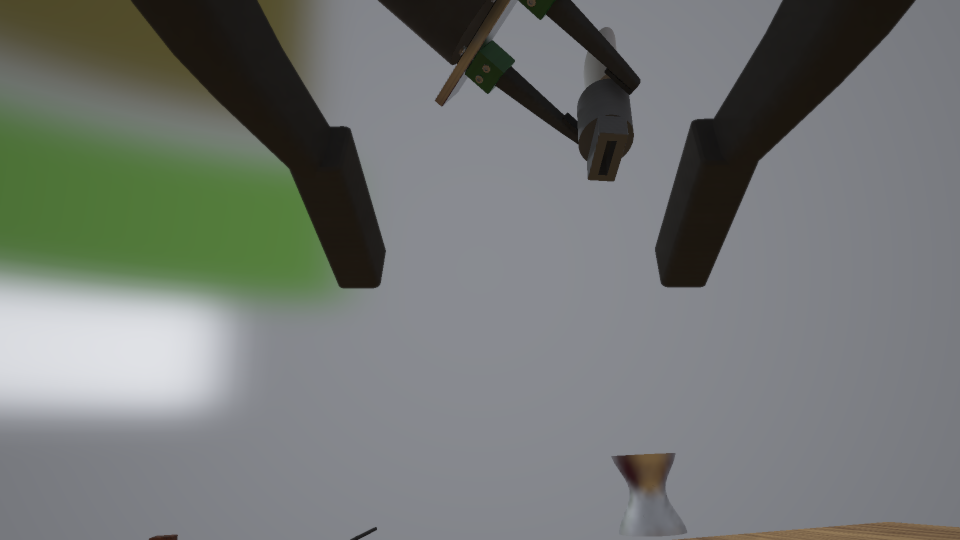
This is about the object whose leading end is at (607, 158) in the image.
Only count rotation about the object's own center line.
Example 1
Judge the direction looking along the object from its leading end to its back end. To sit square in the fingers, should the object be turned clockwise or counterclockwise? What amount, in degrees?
27° clockwise
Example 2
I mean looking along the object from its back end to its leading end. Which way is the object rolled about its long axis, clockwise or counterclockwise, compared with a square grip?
clockwise
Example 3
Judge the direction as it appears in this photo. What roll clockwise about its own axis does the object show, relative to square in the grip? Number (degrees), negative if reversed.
-27
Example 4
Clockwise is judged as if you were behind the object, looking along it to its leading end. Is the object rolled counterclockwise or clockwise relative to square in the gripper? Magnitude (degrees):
27° clockwise
